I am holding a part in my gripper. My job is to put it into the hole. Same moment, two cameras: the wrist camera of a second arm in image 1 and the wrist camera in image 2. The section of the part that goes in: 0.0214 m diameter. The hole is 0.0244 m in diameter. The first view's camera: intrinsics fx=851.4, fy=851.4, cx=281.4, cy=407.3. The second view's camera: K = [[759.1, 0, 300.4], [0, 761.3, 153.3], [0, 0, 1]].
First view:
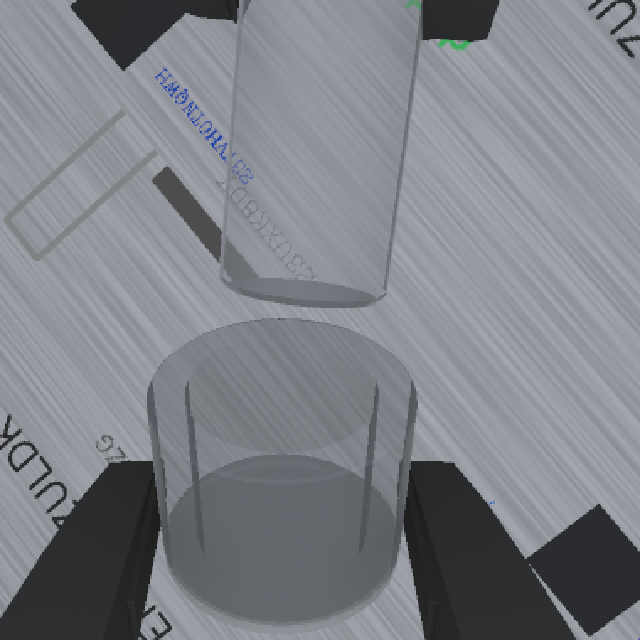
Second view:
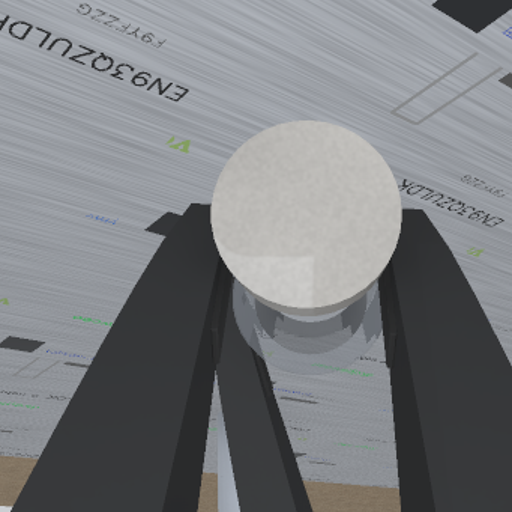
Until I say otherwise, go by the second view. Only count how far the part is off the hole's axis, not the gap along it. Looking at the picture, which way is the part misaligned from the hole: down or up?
Up

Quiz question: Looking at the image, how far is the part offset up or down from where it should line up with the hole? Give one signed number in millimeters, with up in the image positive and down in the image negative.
+8.8 mm

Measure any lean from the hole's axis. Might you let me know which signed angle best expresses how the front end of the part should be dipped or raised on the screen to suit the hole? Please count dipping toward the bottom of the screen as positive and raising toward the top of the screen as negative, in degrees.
-21°
